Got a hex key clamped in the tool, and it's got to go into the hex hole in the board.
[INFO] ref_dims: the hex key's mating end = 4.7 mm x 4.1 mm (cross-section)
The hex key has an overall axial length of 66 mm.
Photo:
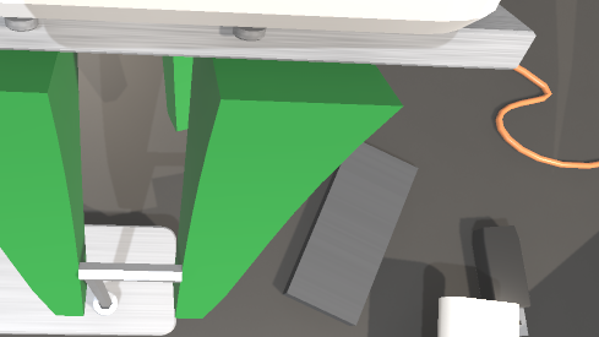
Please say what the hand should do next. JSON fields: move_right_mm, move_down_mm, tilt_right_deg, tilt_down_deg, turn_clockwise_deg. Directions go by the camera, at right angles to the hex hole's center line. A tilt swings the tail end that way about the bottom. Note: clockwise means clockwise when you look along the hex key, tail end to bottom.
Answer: {"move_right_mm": -0.2, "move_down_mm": 0.0, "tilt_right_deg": 3, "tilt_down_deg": 1, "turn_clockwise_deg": -1}
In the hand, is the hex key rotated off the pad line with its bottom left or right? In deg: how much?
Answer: right, 1°
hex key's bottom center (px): [105, 301]
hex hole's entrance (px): [105, 302]
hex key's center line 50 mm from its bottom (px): [94, 280]
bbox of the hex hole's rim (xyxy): [98, 296, 112, 308]
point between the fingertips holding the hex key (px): [129, 299]
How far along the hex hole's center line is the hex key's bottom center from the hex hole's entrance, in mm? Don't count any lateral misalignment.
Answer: Hard to tell when looking along the axis: roughly 0 to 20 mm. A side view would help.
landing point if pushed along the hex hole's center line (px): [105, 302]
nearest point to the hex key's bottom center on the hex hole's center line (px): [105, 301]
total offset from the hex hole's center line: 0 mm
